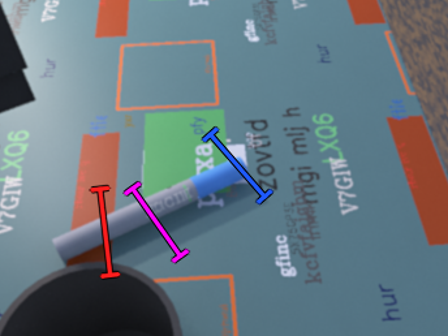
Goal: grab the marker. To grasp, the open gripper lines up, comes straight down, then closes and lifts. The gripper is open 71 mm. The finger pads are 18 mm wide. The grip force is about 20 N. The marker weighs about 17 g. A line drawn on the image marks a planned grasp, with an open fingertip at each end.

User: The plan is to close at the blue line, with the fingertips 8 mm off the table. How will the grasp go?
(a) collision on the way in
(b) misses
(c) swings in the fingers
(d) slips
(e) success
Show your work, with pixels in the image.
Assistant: Open fingertips: (210, 134) and (264, 196)
Way in: clear.
The fingers overlap it by 9 mm from their tips.
Width at the pads: 15 mm
Once gripped, the pads press on it head-on.
Weight: about 17 g
Center of mass: (155, 206), 66 mm horizontally from the middle of where it's gripped
The pads can hold that.
Answer: e
